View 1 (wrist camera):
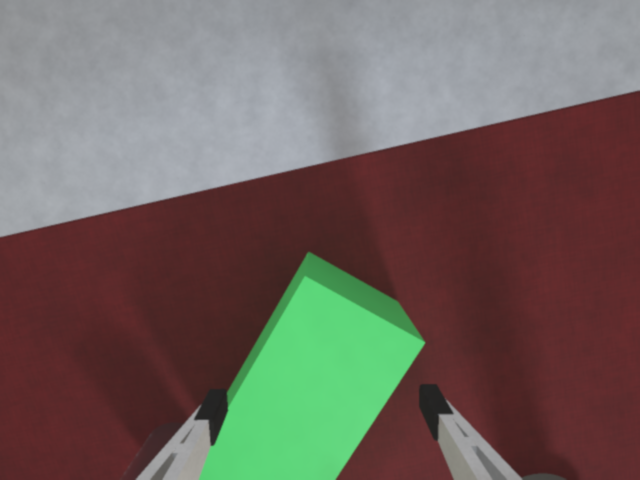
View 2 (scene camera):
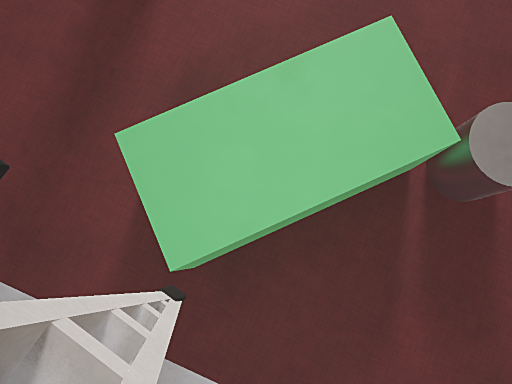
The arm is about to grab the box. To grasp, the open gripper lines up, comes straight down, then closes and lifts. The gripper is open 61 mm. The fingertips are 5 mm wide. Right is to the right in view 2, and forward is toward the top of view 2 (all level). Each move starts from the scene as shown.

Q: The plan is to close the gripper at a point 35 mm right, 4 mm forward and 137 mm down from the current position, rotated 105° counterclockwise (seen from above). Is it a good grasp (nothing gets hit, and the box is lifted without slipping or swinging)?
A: No.

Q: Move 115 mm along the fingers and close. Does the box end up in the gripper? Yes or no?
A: No

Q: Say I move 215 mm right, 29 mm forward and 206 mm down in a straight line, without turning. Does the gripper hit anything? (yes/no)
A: yes

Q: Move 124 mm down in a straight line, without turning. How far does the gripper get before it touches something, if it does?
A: All the way
